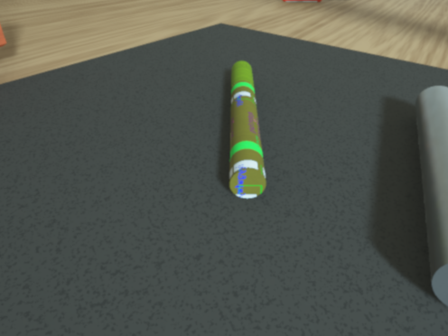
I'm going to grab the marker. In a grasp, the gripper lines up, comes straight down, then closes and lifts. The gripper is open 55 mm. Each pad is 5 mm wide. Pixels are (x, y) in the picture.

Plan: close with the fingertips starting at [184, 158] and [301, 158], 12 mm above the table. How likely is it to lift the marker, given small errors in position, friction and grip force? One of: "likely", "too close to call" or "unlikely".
too close to call
